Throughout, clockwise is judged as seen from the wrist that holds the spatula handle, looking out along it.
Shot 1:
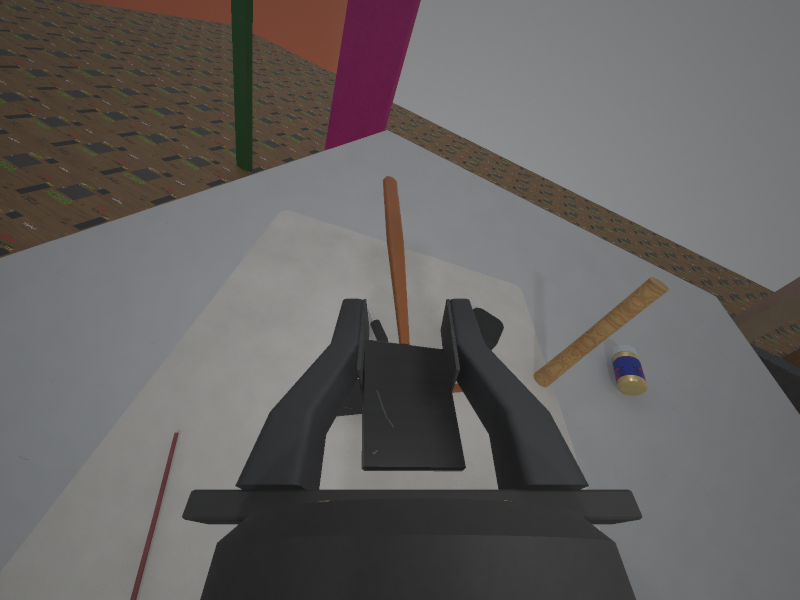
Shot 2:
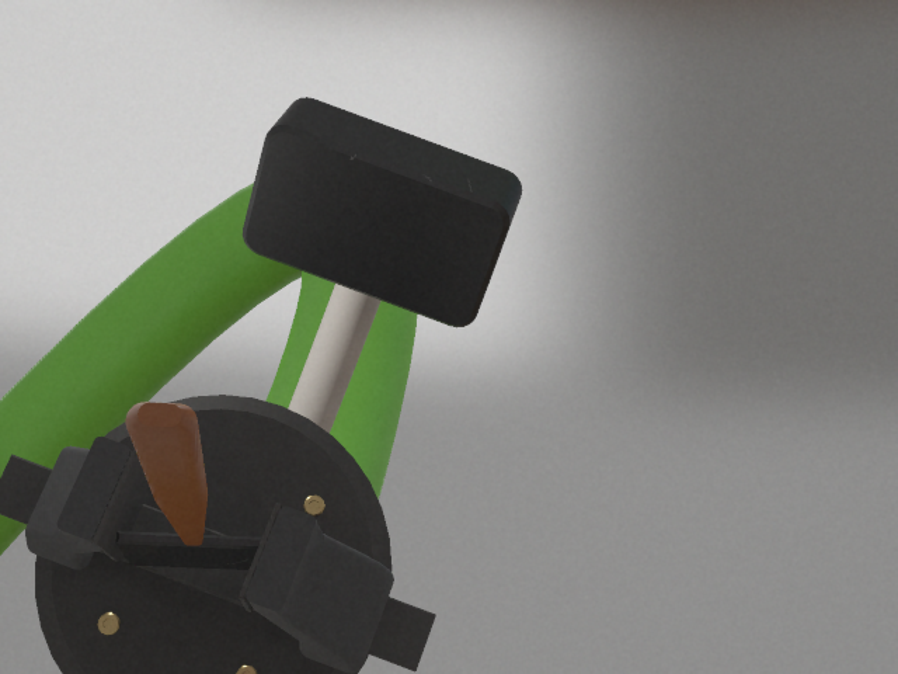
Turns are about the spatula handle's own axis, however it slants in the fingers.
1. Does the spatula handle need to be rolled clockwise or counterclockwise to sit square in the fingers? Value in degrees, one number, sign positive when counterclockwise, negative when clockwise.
19

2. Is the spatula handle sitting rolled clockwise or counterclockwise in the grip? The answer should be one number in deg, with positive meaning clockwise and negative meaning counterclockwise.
19
